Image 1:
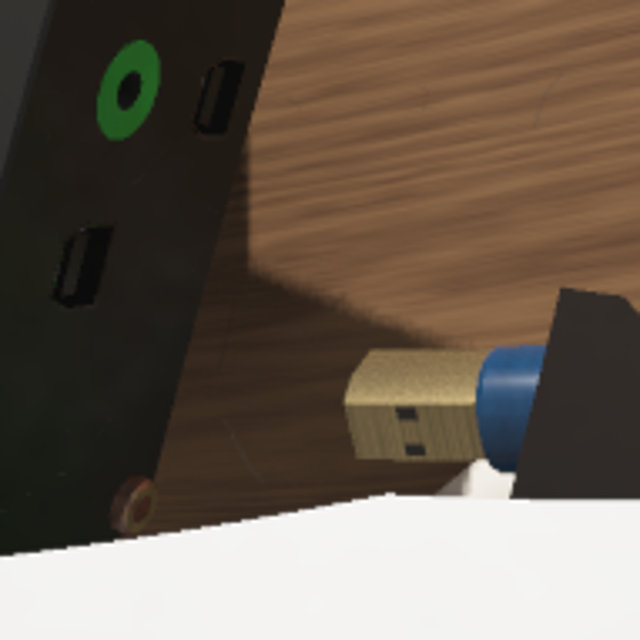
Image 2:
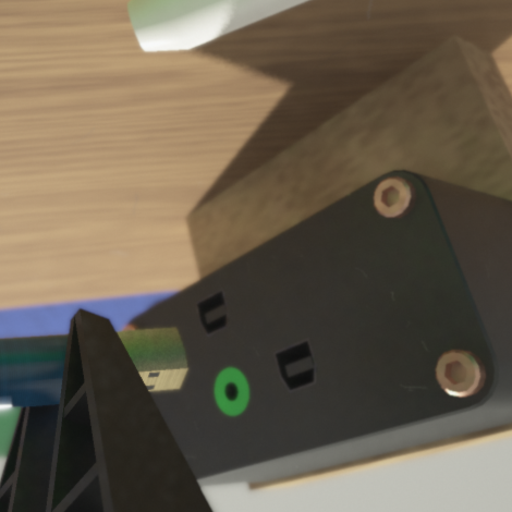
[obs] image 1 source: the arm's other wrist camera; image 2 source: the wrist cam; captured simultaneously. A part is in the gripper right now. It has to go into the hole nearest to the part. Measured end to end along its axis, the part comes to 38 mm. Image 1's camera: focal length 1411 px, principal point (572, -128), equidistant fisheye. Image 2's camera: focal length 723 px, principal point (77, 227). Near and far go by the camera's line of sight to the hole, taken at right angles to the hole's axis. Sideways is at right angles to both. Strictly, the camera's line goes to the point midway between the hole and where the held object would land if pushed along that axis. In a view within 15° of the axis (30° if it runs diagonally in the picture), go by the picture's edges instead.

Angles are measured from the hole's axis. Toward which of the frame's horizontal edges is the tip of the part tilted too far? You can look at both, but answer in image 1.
Toward the bottom edge
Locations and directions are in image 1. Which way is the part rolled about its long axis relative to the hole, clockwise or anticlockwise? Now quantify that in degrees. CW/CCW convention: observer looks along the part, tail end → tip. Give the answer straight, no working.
Anticlockwise, 20°
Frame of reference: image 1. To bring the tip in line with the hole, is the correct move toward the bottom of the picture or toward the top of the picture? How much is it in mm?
Up, 1.6 mm
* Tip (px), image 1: (362, 410)
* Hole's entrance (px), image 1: (81, 267)
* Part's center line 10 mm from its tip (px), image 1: (472, 410)
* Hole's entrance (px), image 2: (296, 366)
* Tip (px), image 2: (178, 359)
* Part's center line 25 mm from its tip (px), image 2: (28, 371)
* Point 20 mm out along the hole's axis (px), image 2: (220, 364)
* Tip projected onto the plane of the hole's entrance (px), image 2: (303, 364)
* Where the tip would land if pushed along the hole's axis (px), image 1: (77, 283)
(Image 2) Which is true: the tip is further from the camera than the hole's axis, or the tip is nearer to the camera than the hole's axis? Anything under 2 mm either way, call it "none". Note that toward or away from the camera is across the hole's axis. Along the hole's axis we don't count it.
none
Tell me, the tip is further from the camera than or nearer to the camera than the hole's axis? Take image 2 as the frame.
Nearer
